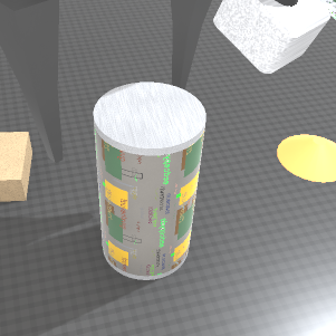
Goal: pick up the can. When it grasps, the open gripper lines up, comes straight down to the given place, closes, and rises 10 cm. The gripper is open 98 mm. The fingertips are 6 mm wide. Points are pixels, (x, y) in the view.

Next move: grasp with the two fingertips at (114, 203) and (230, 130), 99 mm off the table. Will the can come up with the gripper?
No
